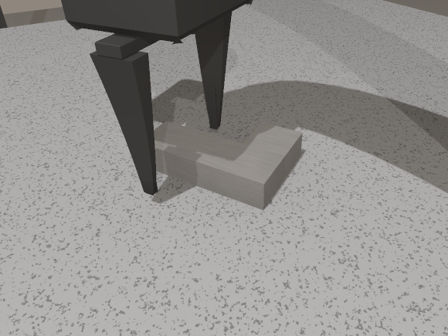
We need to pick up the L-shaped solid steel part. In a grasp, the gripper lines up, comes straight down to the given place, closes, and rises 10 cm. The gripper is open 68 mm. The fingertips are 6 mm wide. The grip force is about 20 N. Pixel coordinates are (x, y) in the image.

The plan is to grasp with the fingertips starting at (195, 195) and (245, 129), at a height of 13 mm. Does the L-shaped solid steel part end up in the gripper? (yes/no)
yes
